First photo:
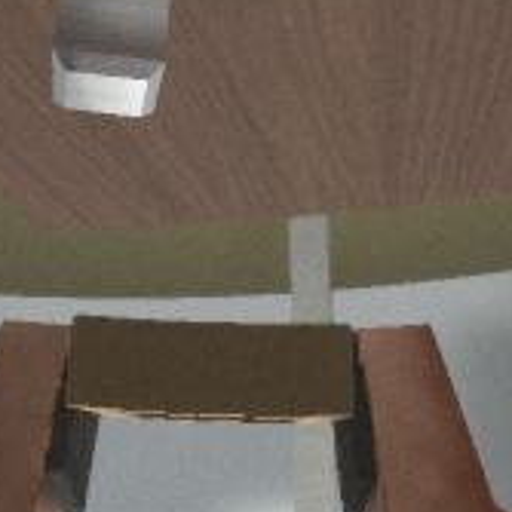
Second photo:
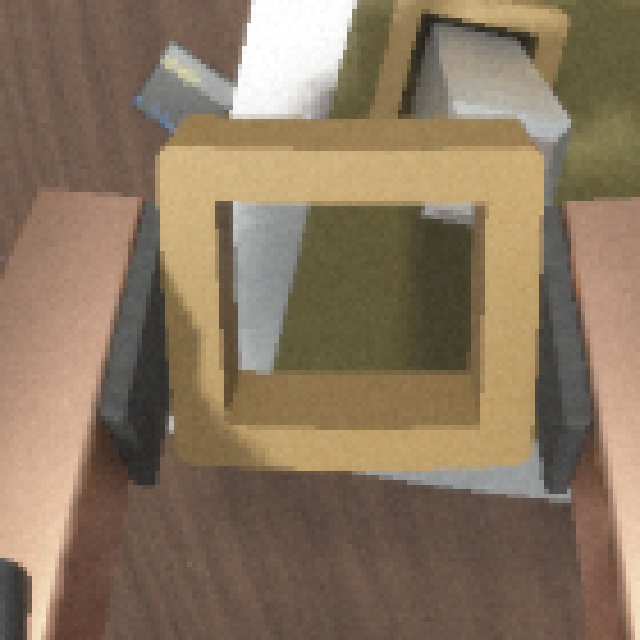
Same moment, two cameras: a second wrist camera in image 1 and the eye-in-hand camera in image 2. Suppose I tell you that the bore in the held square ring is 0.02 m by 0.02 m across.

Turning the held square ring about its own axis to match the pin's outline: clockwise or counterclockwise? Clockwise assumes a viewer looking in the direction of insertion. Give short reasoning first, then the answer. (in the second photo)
Across its leading end, its midline runs from (185, 269) to (521, 270)
Matched to the pin, that would run from (187, 237) to (516, 302)
So it's rolled about 12° counterclockwise
Answer: Clockwise
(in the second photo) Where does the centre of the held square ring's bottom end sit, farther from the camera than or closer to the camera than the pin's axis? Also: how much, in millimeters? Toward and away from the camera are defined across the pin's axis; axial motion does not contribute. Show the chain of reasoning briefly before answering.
The second photo: leading end at (353, 274), pin at (499, 176)
The first photo: leading end at (215, 341), pin at (104, 95)
Let g be the gap along the axis, d the offset away from the second photo's camera, and s the offset to the right in the second photo
s ≈ -15.3 mm
In the second photo it looks 4.4 mm out along the axis: 0.33 g + 0.93 d + 0.18 s = 4.4
In the first photo it looks 27.9 mm out along the axis: 0.88 g - 0.44 d + 0.16 s = 27.9
Solving: g = 32.6 mm, d = -3.9 mm
Answer: Closer, 3.9 mm
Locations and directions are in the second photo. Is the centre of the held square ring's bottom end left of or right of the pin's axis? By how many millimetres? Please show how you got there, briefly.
Leading end at (353, 274), pin at (499, 176)
Gap along the axis ≈ 32.5 mm
Pushed straight on, it lands at (363, 163)
Its miss has a component of 133.7 px left
Scale that way ≈ 8.72 px/mm
Offset = 133.7 / 8.72 = 15.3 mm
Answer: Left, 15.3 mm
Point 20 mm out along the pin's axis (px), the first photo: (90, 235)
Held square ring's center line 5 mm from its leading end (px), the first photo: (214, 382)
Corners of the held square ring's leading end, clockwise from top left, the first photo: (70, 312), (354, 322), (322, 356), (117, 350)
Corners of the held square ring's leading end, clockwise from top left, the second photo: (179, 113), (525, 114), (516, 408), (194, 407)
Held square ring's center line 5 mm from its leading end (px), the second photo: (352, 298)
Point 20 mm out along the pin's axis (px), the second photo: (520, 237)
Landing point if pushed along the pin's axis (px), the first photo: (219, 101)
